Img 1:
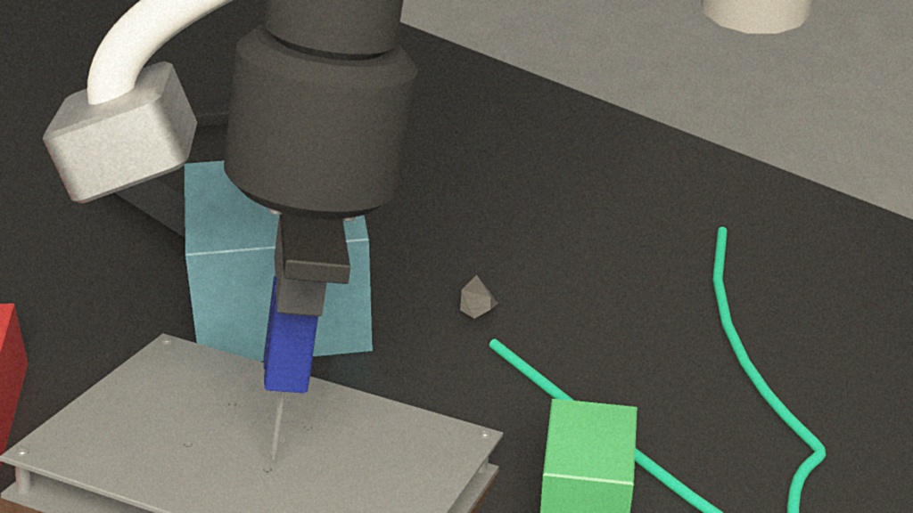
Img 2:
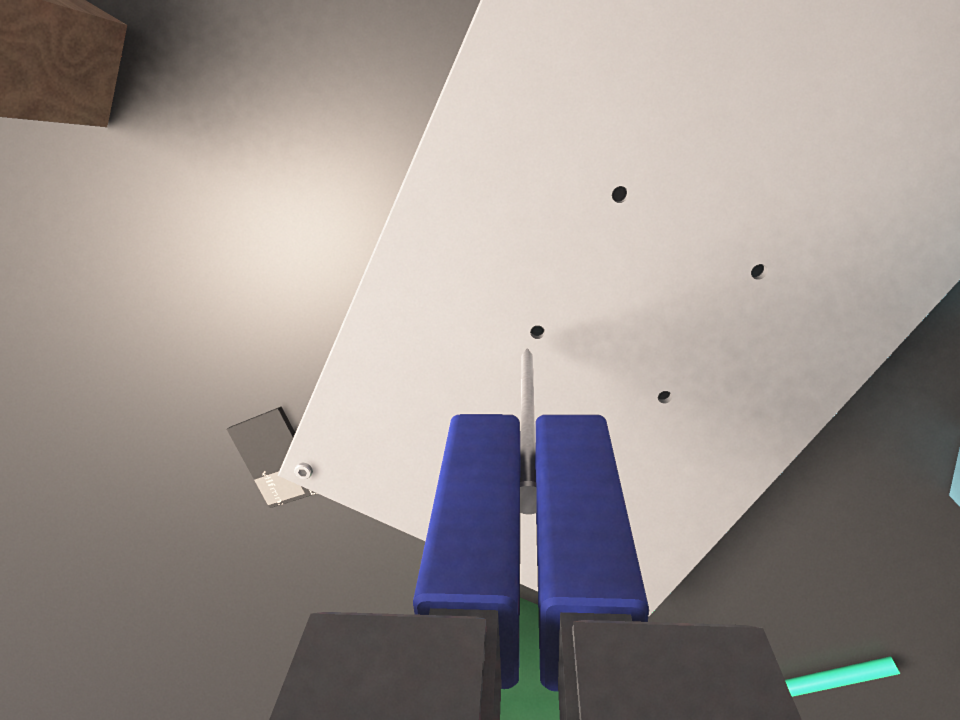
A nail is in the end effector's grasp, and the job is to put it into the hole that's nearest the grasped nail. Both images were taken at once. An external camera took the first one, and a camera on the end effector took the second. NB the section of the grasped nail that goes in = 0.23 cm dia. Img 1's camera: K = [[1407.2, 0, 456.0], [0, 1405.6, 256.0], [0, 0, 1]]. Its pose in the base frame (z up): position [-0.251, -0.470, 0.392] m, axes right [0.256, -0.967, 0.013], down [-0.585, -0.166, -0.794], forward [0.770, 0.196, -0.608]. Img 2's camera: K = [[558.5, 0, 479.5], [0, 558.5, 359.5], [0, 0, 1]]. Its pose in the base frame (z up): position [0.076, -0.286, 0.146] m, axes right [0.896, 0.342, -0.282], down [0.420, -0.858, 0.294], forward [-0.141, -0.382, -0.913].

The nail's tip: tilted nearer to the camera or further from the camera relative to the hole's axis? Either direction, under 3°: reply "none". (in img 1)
none
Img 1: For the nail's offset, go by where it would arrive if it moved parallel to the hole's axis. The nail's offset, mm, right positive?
1.7 mm
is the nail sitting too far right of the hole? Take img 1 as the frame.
yes
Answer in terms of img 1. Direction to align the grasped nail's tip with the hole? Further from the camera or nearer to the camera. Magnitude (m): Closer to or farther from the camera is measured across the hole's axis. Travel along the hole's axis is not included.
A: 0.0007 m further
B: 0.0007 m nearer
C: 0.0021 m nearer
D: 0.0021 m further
D
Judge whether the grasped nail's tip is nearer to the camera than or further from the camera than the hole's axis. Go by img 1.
nearer
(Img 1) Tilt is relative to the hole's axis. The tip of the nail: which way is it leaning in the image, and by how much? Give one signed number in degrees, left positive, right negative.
4°
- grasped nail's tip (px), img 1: (272, 460)
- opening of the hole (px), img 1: (267, 469)
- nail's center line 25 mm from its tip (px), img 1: (281, 398)
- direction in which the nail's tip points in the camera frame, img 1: [-0.17, 0.90, 0.40]
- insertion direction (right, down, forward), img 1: [-0.10, 0.90, 0.42]
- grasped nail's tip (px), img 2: (527, 348)
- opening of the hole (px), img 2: (537, 332)
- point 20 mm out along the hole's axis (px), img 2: (539, 372)
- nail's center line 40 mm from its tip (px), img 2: (528, 475)
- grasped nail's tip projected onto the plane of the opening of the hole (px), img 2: (527, 339)
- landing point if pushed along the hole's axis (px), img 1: (272, 473)
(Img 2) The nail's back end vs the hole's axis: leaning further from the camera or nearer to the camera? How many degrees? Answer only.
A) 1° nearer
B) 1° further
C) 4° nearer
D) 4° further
D
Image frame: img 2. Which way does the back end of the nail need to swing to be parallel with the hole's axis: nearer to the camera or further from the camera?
nearer
